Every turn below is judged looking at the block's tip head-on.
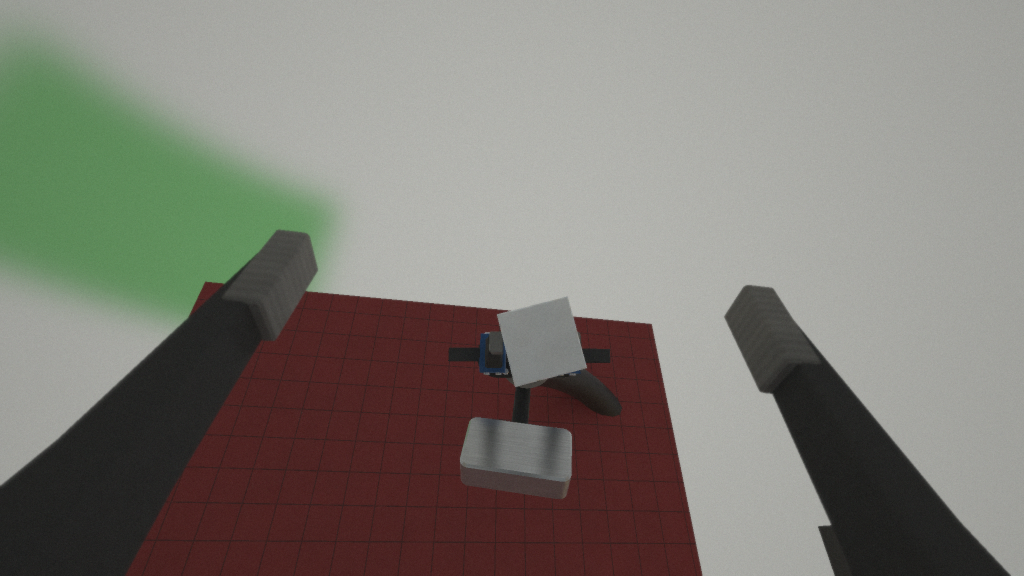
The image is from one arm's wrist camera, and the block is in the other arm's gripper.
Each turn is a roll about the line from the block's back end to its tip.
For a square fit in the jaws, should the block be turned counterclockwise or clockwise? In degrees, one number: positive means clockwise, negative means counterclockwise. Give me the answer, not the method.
15
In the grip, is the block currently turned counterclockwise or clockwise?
Counterclockwise
